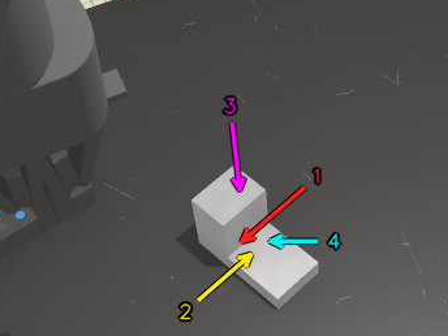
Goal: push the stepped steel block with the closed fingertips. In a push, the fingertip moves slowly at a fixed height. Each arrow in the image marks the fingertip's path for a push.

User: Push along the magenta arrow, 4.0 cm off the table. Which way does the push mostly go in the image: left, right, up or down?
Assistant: down

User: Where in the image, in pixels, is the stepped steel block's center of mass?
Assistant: (243, 230)

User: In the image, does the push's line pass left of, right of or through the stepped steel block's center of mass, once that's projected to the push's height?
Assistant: Through it

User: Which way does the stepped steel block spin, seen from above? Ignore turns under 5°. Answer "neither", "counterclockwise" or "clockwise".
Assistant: neither
